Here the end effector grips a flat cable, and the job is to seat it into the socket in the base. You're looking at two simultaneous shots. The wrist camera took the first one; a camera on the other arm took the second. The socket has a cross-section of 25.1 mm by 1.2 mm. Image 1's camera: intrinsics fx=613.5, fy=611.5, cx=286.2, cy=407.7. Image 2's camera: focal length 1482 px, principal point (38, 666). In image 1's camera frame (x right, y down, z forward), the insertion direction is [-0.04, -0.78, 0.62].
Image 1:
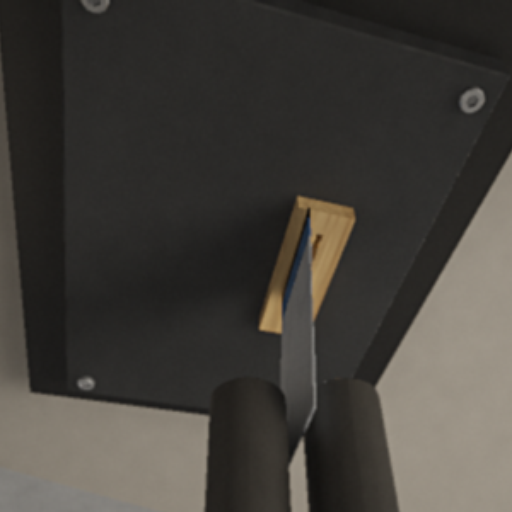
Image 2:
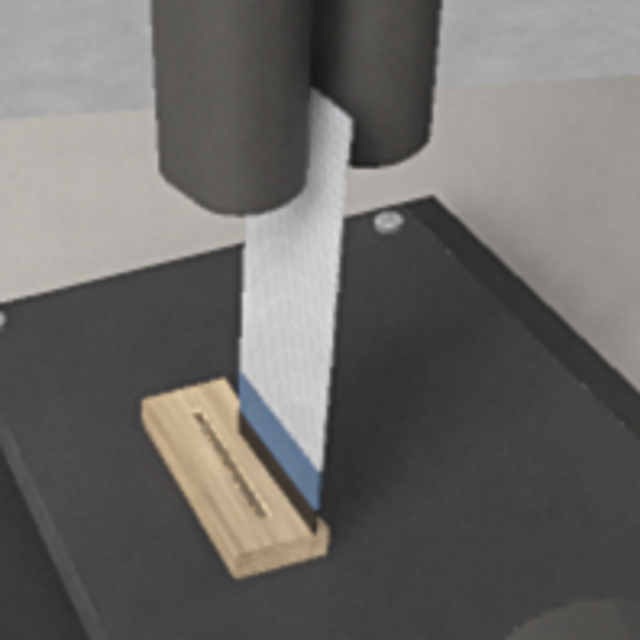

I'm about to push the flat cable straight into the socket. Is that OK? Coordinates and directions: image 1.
Not yet. Swing the flat cable's tail end 2.6° right, pivoting on its tip. Shift the flat cable 1 mm right and 8 mm away from the camera. Then push it straight in.
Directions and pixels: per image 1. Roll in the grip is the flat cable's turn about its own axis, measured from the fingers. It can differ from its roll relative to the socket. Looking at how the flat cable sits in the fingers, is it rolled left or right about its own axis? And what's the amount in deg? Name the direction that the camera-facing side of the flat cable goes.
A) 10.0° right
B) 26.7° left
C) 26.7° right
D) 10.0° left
A
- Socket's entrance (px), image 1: (303, 279)
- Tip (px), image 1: (295, 253)
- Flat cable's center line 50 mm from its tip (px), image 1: (295, 431)
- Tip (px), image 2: (275, 481)
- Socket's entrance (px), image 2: (229, 461)
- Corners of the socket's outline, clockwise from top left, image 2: (192, 411), (201, 409), (269, 514), (260, 516)
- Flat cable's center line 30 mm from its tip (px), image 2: (287, 277)
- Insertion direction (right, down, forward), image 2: [0.11, 0.70, 0.71]
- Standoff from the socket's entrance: 0 mm
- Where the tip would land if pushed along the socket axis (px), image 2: (275, 482)
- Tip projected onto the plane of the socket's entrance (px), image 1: (295, 252)
